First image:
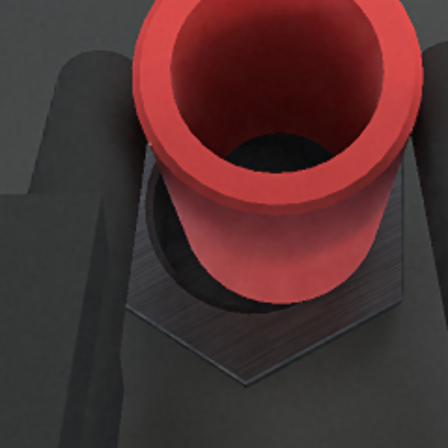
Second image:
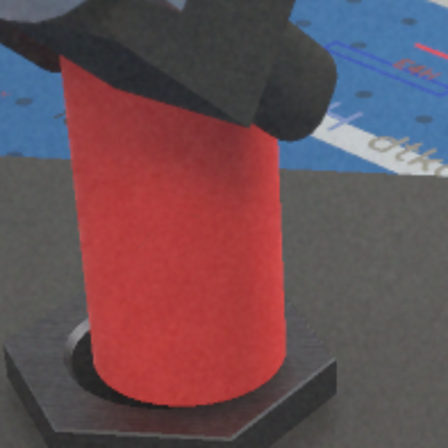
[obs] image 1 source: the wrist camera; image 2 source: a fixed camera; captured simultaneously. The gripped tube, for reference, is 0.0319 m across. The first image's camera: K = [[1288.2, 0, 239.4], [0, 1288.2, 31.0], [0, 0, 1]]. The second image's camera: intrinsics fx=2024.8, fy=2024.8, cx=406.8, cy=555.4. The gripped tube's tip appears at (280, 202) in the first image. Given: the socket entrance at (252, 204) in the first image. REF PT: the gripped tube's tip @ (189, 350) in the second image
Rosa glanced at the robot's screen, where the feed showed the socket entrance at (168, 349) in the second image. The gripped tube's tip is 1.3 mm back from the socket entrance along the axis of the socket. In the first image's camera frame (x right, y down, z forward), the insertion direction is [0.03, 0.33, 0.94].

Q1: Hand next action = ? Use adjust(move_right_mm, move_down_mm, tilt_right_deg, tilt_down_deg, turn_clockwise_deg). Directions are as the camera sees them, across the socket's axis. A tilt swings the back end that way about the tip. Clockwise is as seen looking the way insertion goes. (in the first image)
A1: adjust(-4.5, -0.1, 0, 0, 0)
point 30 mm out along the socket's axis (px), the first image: (247, 160)
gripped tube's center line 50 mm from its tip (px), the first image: (278, 119)
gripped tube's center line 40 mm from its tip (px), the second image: (173, 131)
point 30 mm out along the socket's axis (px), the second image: (156, 189)
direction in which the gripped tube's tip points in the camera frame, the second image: [0.00, 0.78, 0.63]
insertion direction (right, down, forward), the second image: [-0.01, 0.77, 0.63]
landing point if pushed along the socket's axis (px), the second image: (190, 357)
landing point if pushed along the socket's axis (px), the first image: (280, 204)
